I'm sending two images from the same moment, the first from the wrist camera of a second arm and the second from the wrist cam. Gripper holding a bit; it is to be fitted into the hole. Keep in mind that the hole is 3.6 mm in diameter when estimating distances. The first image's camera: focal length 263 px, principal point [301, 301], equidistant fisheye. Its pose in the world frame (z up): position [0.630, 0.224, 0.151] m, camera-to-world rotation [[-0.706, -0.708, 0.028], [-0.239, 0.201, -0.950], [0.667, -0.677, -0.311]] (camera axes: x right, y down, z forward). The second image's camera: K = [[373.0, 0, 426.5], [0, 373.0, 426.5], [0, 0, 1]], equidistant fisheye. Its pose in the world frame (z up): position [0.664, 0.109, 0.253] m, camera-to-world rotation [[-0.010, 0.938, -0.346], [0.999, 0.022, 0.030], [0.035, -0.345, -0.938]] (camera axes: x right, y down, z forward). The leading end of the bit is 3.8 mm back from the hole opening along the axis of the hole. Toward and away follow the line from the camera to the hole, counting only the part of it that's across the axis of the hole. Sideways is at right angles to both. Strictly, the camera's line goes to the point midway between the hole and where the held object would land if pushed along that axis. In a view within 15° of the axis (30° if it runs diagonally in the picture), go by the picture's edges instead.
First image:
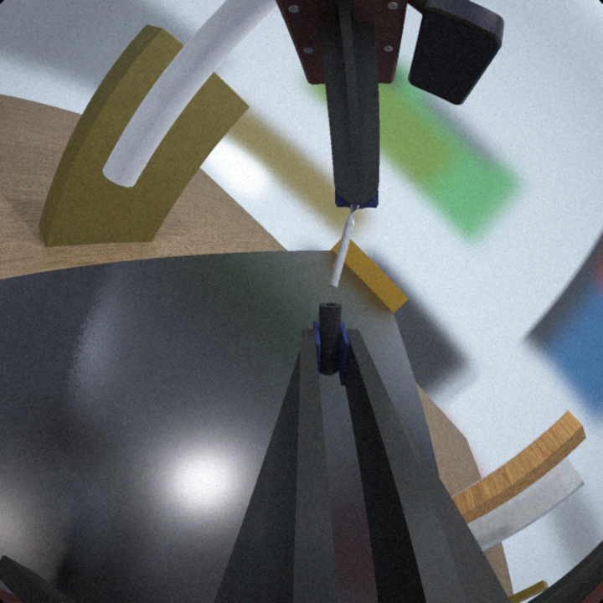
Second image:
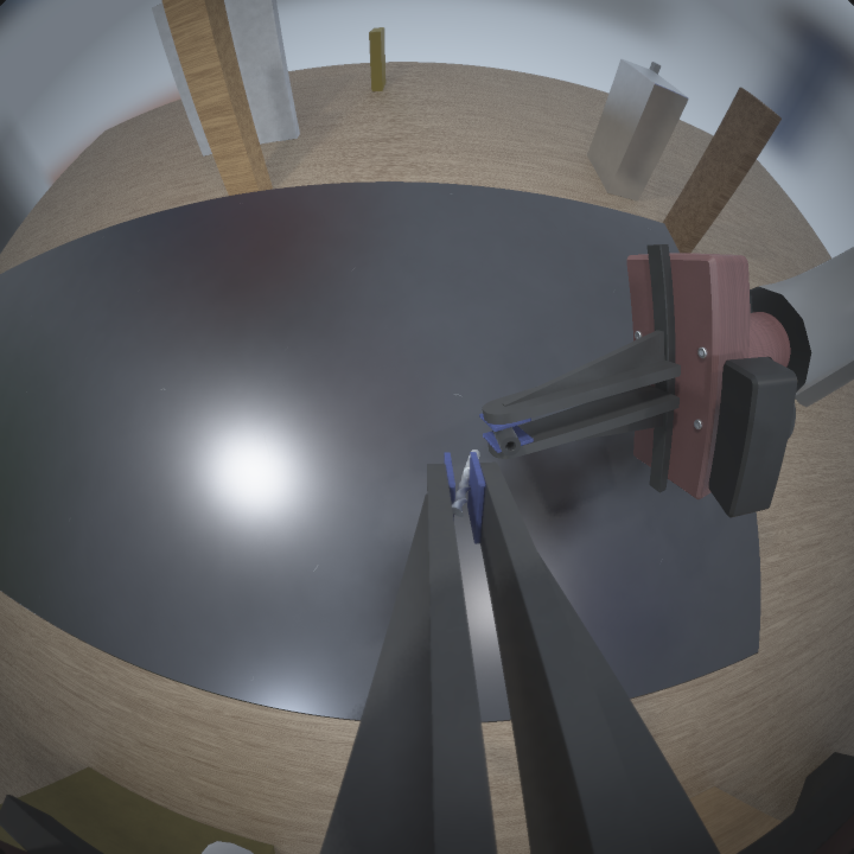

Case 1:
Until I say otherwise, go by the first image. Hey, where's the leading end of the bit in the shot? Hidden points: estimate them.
[332, 286]
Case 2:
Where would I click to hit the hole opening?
[330, 304]
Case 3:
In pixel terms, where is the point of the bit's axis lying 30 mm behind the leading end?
[353, 211]
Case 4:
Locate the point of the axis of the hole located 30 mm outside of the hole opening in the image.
[332, 210]
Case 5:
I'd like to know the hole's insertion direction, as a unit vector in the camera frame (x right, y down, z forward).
[-0.01, 0.98, 0.21]
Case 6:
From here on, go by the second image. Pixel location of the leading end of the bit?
[475, 453]
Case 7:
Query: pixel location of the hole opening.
[510, 446]
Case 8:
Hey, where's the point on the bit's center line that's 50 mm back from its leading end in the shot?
[458, 507]
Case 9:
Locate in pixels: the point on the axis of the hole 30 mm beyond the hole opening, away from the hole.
[533, 492]
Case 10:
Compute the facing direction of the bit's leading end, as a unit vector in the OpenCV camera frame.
[0.19, -0.16, 0.97]
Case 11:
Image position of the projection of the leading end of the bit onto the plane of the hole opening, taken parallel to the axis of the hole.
[473, 448]
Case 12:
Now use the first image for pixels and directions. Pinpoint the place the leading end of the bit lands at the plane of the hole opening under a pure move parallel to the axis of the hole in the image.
[332, 297]
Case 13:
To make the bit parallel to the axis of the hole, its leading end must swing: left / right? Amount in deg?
Right, 14°
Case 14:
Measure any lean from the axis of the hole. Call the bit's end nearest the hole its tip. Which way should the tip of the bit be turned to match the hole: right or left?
Right
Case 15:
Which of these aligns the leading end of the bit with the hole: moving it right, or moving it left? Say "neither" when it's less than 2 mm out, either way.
neither
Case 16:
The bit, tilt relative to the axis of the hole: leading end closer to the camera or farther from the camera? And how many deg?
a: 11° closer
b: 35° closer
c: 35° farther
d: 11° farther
a
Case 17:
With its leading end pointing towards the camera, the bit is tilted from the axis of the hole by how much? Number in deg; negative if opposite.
11
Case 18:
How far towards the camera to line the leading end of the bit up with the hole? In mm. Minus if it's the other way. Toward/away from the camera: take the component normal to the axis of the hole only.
13.3
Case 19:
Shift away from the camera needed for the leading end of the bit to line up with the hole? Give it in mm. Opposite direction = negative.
-13.3
